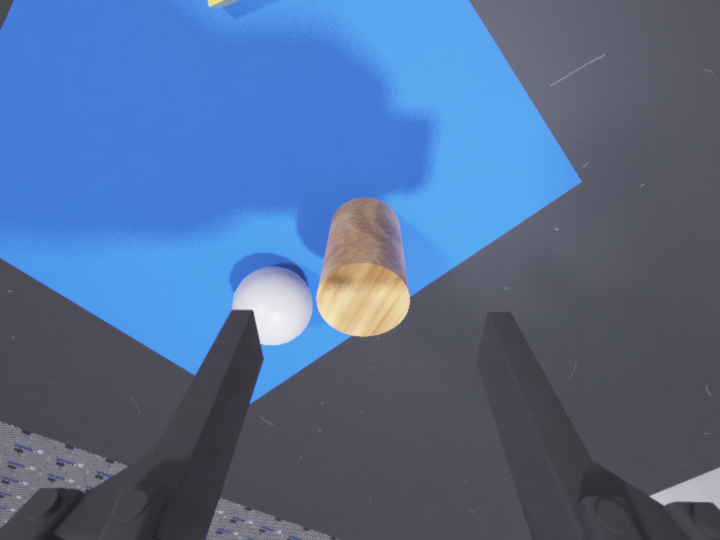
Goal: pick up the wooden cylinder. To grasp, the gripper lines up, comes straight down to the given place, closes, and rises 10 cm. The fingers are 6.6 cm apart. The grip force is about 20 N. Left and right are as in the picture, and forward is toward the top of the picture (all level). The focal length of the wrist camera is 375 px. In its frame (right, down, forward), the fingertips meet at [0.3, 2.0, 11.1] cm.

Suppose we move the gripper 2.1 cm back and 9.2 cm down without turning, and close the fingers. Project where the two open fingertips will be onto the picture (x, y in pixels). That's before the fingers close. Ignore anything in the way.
[308, 244] and [432, 244]

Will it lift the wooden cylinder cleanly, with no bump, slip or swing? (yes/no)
yes
